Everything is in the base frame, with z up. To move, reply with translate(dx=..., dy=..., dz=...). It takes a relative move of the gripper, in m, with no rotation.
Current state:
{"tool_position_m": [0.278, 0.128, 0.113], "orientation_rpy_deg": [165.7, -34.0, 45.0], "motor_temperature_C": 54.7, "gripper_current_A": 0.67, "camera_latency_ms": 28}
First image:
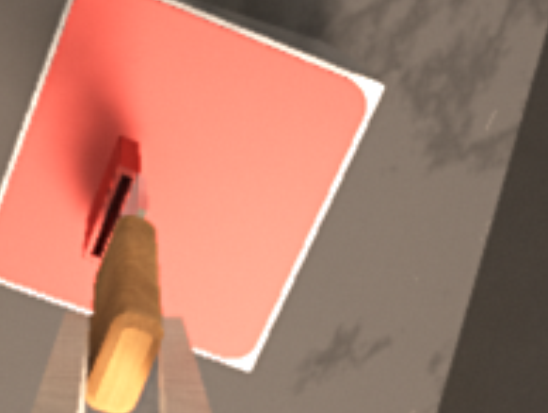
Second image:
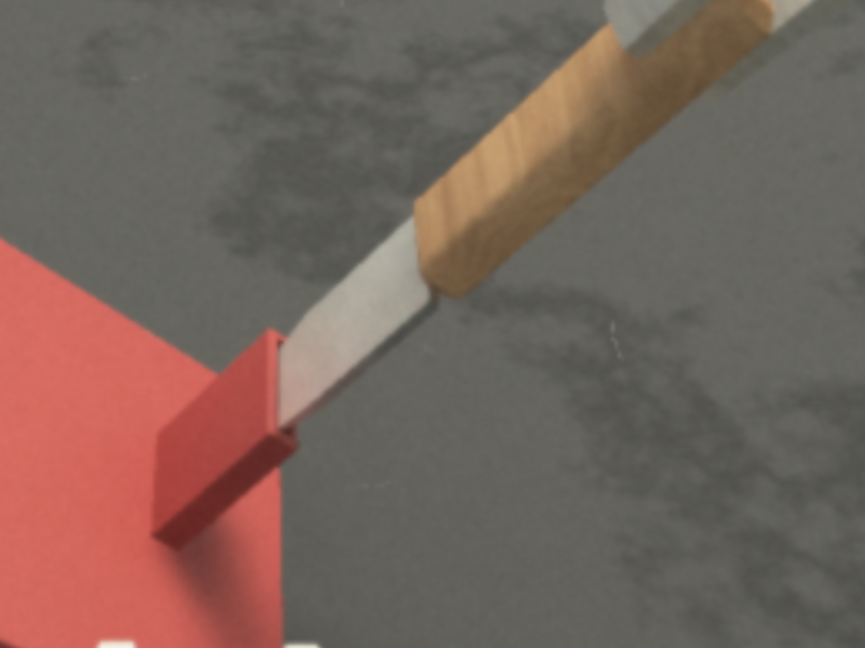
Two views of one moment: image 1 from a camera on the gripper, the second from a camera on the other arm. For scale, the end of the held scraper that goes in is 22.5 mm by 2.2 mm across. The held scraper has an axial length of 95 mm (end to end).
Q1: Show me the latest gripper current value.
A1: 0.67 A
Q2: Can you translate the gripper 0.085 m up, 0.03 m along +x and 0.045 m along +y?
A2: translate(dx=0.030, dy=0.045, dz=0.085)
